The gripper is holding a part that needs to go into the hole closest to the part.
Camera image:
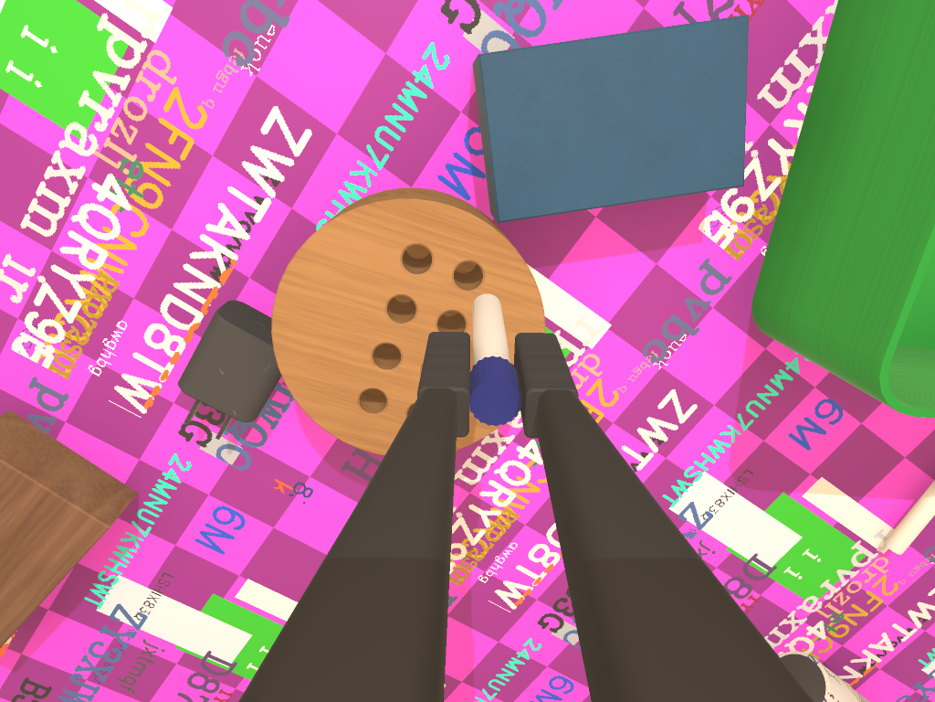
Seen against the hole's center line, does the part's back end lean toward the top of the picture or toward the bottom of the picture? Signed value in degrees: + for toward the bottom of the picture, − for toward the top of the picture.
3
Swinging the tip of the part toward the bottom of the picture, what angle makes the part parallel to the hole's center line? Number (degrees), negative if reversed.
3
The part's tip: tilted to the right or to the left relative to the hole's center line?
Right
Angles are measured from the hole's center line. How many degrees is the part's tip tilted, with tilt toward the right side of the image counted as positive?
4°
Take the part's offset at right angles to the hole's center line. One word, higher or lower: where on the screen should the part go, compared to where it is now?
higher
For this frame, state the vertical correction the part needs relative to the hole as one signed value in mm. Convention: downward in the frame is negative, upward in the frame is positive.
+3.8 mm
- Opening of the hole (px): (468, 276)
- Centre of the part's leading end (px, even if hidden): (486, 306)
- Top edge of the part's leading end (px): (486, 294)
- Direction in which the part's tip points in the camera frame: [0.00, -0.39, 0.92]
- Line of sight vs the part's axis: 18 degrees
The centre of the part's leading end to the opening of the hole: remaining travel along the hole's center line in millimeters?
Hard to tell when looking along the axis: about 10 to 29 mm. A side view would settle it.
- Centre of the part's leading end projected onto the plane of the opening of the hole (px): (480, 288)
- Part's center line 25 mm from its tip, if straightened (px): (496, 334)
